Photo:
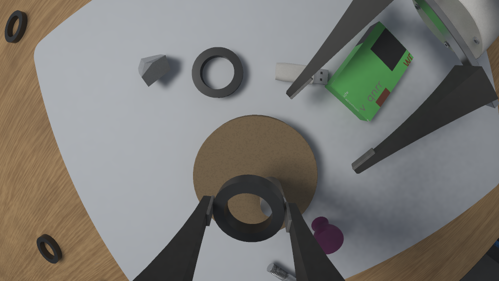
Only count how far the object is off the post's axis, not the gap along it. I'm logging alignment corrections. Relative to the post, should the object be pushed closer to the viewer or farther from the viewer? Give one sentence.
It should be pushed farther from the viewer.
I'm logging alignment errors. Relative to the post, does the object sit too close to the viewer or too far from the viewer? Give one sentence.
It sits too close to the viewer.
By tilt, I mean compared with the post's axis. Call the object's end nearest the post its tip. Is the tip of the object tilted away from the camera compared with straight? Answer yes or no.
no
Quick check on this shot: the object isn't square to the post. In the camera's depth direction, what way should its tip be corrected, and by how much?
Away from the camera, 7°
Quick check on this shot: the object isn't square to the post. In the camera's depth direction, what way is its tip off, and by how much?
Toward the camera, 7°
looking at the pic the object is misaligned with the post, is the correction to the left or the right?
to the right
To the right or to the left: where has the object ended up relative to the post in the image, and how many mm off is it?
To the left, 14 mm
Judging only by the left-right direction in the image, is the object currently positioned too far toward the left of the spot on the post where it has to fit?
Yes
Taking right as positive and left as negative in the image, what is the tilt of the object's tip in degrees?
8°
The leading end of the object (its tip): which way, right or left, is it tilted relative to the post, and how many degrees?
Right, 8°
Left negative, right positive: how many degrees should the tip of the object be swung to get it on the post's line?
-8°
